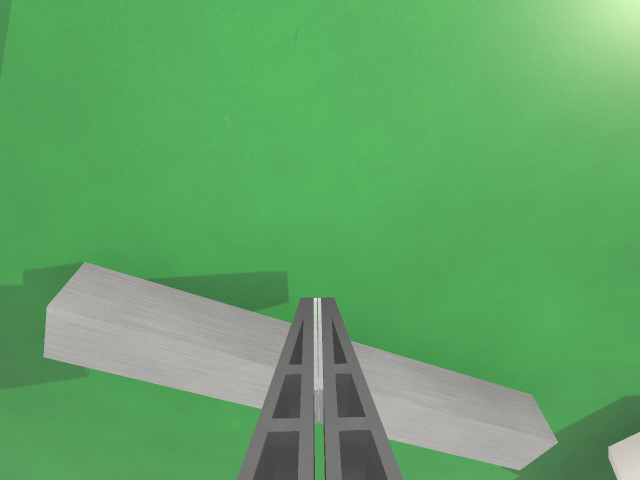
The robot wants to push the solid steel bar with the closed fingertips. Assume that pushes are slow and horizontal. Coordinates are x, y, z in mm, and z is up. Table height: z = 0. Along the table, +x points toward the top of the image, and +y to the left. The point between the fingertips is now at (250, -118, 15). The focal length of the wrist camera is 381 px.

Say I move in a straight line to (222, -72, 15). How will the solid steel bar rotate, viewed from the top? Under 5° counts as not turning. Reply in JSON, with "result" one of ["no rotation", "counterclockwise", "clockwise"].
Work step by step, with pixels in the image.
The push goes from (317, 314) to (176, 381).
In the image, it goes mostly left.
The center of mass is at (329, 379). Projected to the push's height, it's at (329, 391).
The push's line passes above the center of mass.
Pushing left, above the center of mass, turns it counterclockwise.
Answer: {"result": "counterclockwise"}

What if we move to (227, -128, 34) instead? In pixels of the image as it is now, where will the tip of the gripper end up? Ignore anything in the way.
(354, 425)

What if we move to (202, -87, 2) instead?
(236, 384)

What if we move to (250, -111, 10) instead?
(295, 303)

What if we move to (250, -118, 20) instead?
(317, 328)
